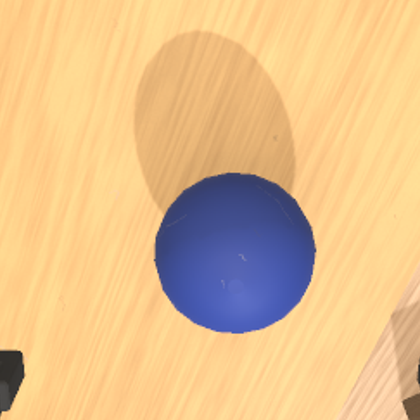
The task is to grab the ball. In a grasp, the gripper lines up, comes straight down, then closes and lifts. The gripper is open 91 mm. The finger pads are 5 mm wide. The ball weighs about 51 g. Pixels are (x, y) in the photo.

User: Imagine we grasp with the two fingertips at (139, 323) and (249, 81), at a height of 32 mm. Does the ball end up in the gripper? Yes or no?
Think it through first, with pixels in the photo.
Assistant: Way in: clear.
The fingers overlap it by 15 mm from their tips.
They meet a corner or a slope.
That's too steep for friction to hold.
Answer: No
